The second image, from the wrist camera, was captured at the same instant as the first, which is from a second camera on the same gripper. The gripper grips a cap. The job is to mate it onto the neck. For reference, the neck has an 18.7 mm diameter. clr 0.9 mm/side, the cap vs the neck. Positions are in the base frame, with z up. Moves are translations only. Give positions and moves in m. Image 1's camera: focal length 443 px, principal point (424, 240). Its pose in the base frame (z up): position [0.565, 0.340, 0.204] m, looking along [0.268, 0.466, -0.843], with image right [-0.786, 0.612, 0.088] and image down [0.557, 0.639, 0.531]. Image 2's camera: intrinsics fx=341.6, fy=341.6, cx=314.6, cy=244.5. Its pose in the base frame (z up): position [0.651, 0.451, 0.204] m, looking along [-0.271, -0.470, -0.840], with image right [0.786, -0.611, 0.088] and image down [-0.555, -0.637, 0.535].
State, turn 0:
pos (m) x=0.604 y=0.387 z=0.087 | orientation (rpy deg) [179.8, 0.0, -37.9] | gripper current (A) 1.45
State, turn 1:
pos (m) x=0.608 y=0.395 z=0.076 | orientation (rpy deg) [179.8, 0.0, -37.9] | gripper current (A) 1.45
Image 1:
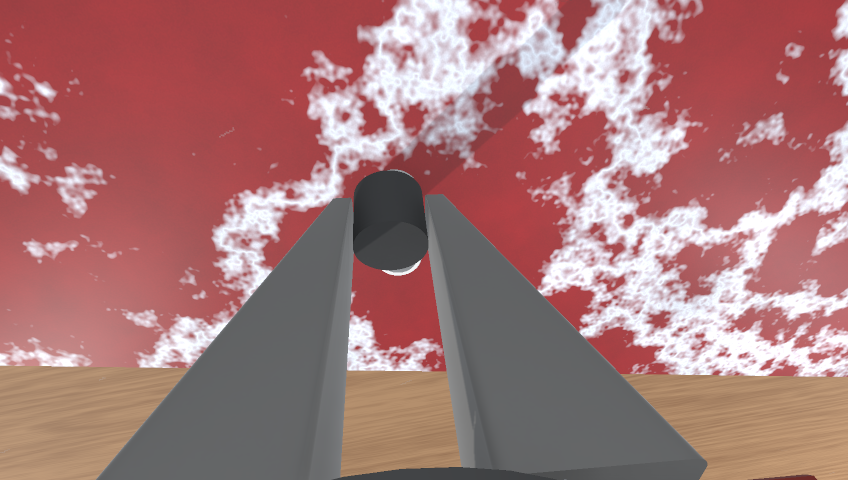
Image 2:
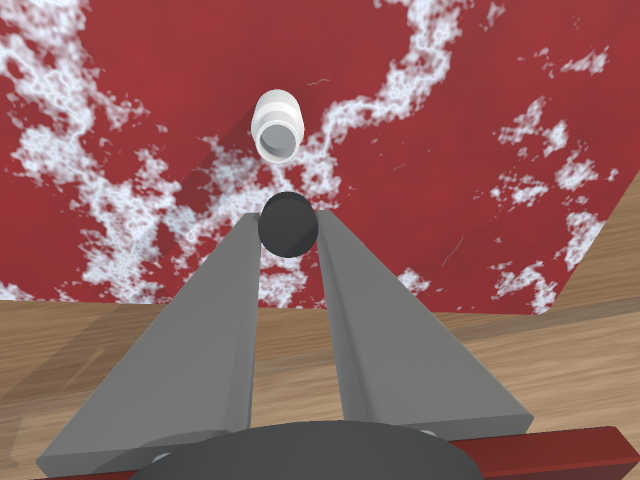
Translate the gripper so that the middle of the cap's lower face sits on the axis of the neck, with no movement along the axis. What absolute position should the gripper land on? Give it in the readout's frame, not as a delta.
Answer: x=0.625 y=0.421 z=0.076
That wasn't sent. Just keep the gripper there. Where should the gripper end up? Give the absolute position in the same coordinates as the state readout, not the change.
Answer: x=0.608 y=0.395 z=0.076
